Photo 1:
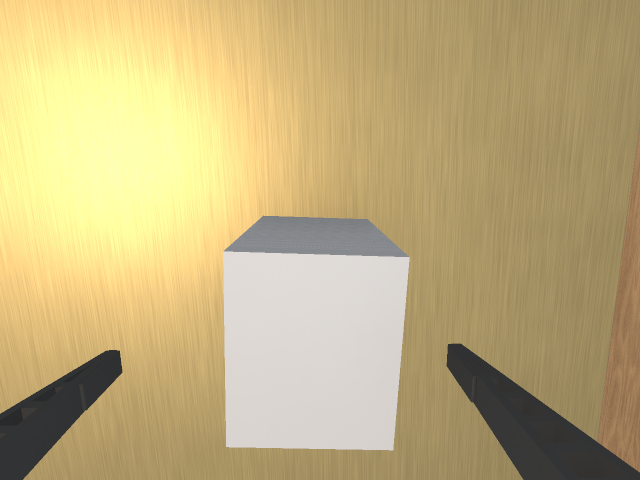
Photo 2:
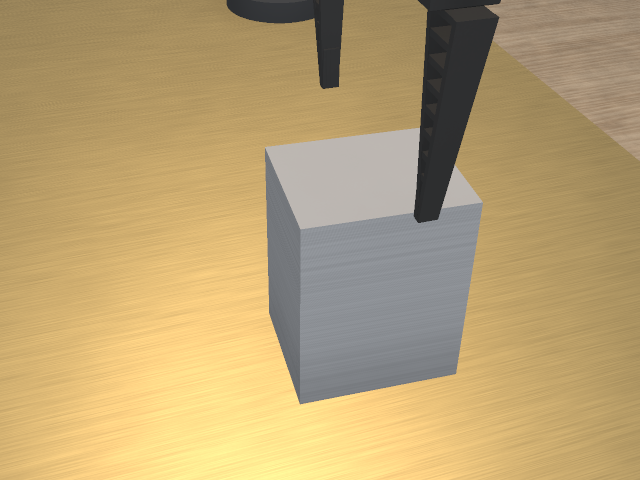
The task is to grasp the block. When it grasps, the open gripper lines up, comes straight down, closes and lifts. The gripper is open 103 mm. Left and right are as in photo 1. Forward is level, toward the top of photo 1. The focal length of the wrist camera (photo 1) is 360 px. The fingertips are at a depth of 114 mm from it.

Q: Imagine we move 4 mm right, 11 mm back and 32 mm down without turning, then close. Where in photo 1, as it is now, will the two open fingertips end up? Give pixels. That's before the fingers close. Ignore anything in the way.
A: (176, 345) and (426, 340)

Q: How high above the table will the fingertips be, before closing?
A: 68 mm

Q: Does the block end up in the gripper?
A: Yes

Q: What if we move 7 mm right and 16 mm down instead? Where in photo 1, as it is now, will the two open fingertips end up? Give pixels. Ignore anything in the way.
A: (164, 337) and (449, 332)

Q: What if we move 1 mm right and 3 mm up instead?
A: (117, 366) and (452, 360)

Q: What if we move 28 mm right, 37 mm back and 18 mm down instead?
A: (230, 423) and (496, 417)

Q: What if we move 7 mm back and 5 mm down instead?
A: (132, 373) and (439, 367)

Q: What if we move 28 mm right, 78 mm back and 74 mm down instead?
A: (256, 418) and (439, 415)

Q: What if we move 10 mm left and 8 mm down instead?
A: (103, 349) and (408, 343)
